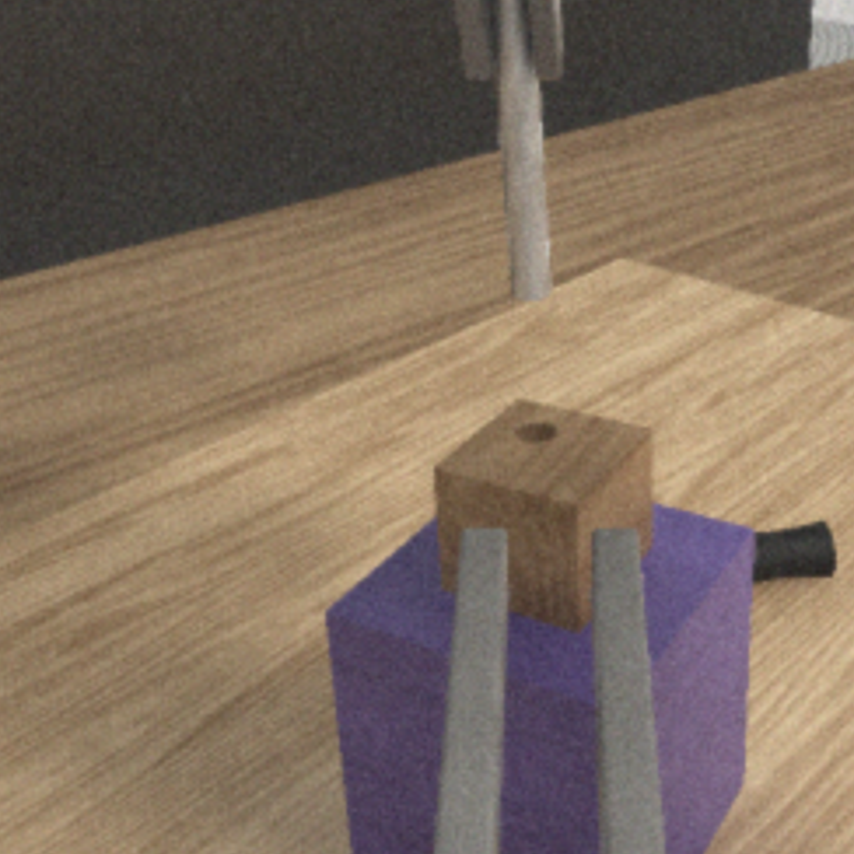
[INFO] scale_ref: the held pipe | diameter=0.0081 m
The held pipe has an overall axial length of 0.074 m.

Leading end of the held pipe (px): (531, 291)
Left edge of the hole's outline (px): (514, 431)
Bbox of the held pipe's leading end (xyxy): [511, 282, 551, 301]
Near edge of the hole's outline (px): (535, 440)
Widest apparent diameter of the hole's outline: 42 px
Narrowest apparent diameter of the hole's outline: 20 px
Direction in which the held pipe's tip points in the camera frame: [0.05, 0.87, 0.48]
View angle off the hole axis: 62°
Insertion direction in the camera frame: [0.03, 0.92, 0.39]
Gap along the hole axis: 29 mm
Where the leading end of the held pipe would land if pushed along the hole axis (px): (535, 422)
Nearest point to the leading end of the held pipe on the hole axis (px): (530, 298)

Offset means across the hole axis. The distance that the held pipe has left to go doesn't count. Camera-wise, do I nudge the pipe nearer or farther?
nearer

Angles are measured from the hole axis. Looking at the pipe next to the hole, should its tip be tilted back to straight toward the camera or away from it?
Its tip should be tilted back toward the camera.

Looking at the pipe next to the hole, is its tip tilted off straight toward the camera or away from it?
Its tip is tilted off away from the camera.

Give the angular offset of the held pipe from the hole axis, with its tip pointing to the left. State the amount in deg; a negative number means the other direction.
-2

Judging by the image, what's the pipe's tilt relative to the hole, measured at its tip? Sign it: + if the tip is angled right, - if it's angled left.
2°
